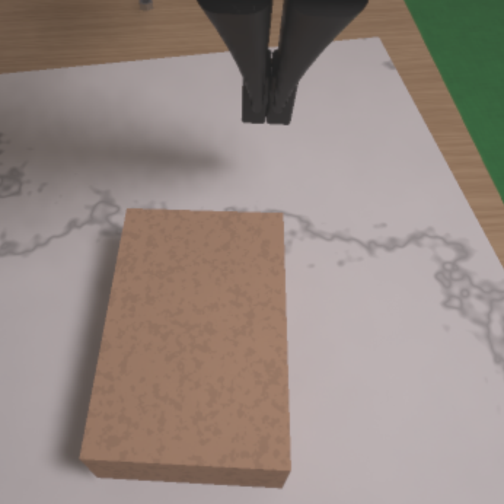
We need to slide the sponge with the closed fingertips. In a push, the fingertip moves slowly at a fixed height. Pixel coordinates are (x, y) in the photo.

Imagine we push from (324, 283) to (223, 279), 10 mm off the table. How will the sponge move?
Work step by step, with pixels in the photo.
In the photo, it goes mostly left.
The center of mass is at (197, 335). Projected to the push's height, it's at (197, 340).
The push's line passes above the center of mass.
Pushing left, above the center of mass, turns it counterclockwise.
Answer: It slides, and turns counterclockwise by about 20° (seen from above).
